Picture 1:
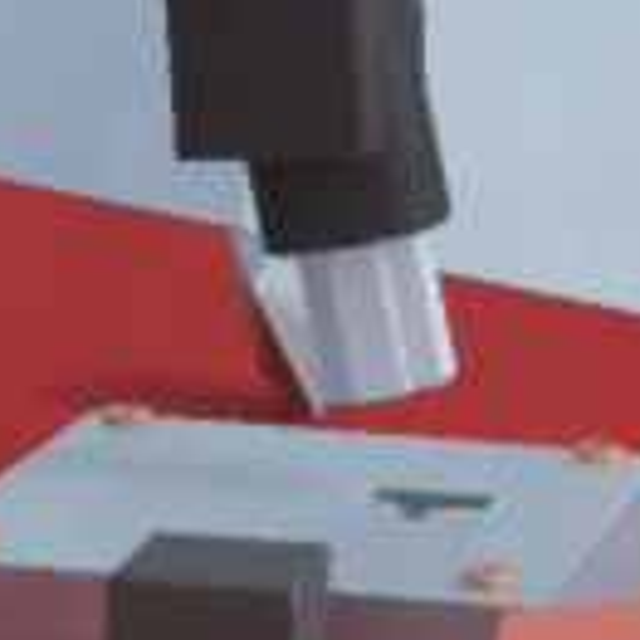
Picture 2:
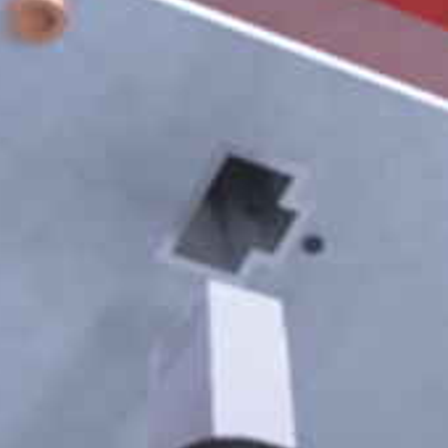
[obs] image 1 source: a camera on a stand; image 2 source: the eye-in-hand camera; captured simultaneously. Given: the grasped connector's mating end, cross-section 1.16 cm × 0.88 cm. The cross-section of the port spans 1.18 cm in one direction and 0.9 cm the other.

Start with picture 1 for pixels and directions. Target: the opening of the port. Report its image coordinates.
[430, 499]
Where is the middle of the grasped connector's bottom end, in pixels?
[392, 389]
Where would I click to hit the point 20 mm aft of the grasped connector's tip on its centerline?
[349, 186]
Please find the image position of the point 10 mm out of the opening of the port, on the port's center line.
[435, 396]
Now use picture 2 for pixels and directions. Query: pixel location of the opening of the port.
[232, 215]
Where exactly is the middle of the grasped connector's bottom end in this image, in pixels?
[213, 326]
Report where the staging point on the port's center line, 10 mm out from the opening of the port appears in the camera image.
[249, 289]
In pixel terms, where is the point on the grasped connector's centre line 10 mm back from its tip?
[217, 437]
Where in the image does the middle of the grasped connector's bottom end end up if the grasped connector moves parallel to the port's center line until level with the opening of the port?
[199, 248]
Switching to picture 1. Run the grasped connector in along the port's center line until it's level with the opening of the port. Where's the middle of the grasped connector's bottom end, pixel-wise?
[387, 493]
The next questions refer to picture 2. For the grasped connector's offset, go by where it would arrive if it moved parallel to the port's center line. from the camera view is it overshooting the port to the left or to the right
to the left
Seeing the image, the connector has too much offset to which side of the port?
The left
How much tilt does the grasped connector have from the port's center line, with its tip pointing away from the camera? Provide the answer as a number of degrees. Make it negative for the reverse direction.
-12
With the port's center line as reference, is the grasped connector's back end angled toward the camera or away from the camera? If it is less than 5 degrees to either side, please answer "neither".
Away
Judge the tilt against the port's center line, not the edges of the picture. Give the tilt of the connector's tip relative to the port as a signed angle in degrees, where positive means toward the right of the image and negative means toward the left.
+8°
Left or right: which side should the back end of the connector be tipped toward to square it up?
Right
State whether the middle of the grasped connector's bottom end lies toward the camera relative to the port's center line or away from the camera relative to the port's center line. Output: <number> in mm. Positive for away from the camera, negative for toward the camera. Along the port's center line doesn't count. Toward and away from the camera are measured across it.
3
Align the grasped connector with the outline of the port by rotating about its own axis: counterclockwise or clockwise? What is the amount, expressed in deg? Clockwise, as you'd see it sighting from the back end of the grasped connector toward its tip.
Clockwise, 1 degree
